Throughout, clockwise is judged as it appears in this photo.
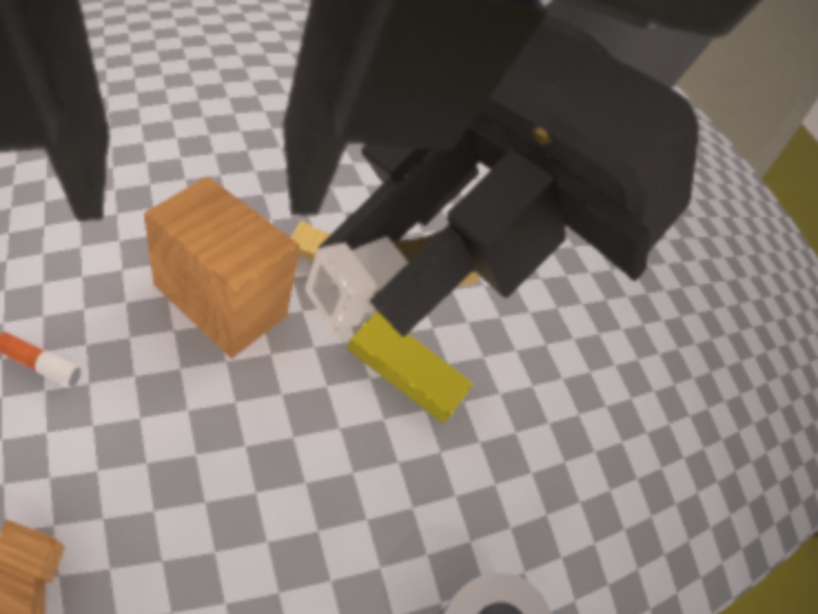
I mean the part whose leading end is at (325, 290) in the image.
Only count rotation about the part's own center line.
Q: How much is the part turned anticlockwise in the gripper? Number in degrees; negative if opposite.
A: -10
